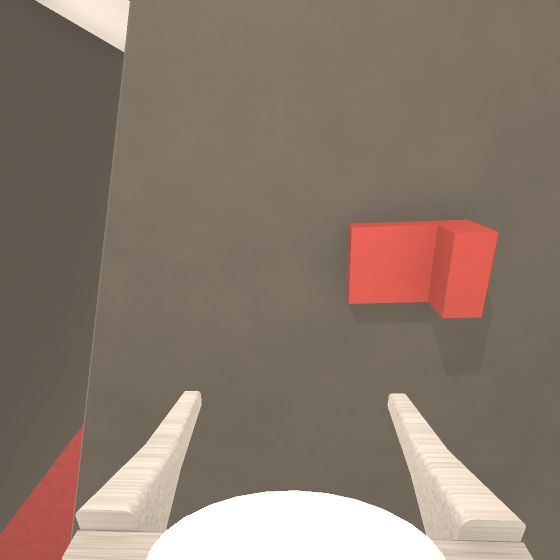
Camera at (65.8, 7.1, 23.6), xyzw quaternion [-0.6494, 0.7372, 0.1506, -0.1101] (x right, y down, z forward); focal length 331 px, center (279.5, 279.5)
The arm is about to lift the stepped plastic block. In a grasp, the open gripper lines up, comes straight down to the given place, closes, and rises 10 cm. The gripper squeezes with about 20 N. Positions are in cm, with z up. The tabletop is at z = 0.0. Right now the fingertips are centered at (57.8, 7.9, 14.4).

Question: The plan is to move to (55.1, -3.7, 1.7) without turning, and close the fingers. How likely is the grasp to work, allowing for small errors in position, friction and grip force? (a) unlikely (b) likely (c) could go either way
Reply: b

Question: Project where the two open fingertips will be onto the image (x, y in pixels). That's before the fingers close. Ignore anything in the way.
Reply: (414, 289) and (508, 289)

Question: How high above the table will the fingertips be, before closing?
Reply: 1.7 cm
